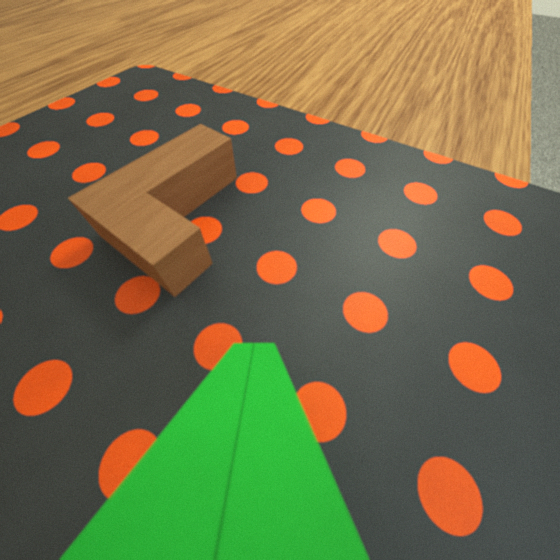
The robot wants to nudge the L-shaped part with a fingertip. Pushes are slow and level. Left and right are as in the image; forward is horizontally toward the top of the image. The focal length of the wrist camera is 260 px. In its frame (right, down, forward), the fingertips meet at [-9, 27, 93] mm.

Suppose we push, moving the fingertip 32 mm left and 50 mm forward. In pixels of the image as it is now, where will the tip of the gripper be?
[190, 244]

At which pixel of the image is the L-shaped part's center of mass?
[165, 202]

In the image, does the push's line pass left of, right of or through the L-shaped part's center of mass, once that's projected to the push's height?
Through it

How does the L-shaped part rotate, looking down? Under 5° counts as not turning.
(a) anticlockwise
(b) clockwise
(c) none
c

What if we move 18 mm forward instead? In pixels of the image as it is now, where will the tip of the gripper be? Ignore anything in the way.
[257, 309]

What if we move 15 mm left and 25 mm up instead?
[194, 328]

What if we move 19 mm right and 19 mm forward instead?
[305, 307]

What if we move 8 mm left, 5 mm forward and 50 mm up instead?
[199, 261]

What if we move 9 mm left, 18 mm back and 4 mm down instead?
[224, 413]
